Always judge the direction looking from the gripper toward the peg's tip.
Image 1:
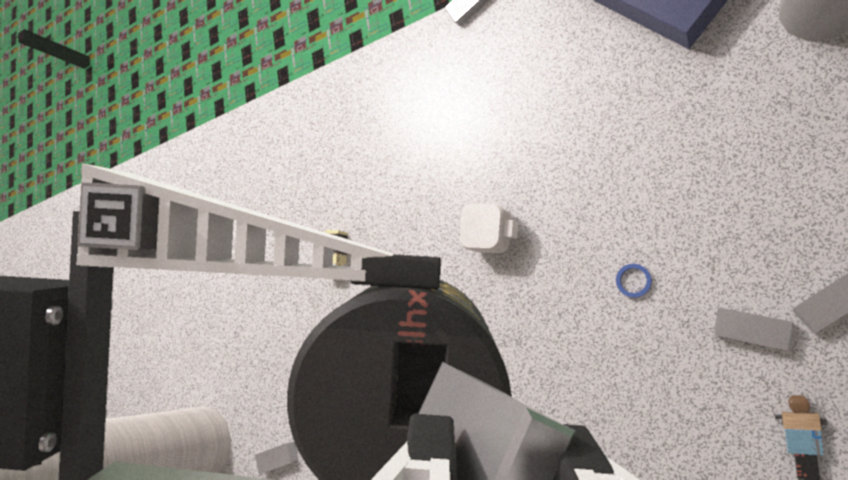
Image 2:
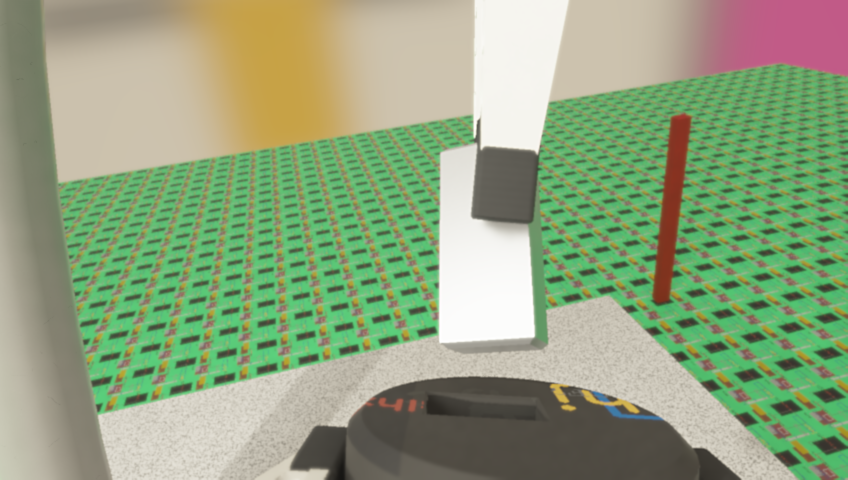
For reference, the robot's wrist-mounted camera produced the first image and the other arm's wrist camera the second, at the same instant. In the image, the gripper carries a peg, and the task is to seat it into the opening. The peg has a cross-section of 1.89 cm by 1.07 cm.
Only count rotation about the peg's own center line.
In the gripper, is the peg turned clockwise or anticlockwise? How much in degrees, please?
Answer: 23° clockwise
